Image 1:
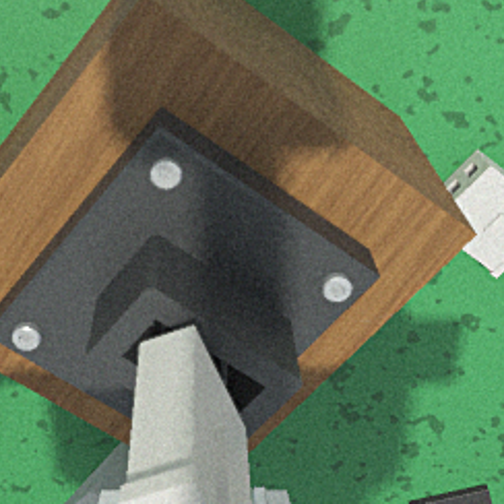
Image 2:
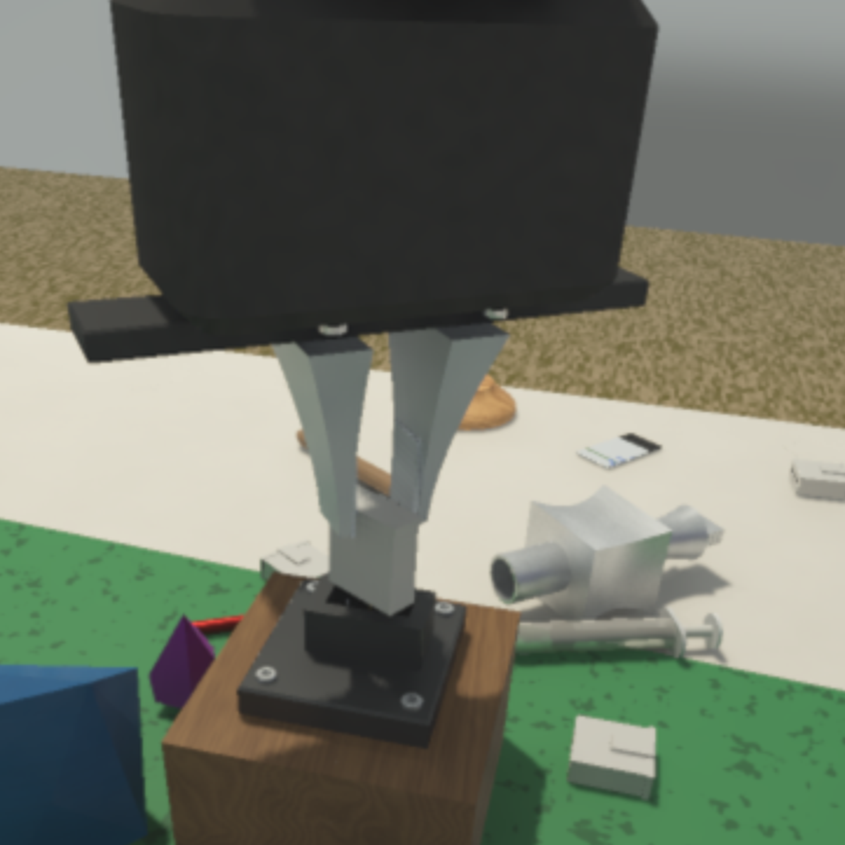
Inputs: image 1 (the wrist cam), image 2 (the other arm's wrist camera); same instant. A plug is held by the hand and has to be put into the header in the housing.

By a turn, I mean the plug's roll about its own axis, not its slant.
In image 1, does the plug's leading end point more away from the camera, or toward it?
away
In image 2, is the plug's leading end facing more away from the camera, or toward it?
away
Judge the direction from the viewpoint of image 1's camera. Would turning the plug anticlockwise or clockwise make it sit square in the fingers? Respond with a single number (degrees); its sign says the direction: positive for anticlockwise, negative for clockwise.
-22.1
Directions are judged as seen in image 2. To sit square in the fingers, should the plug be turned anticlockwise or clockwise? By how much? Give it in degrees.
22.1° clockwise
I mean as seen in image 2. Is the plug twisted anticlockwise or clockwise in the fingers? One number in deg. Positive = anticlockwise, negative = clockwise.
22.1
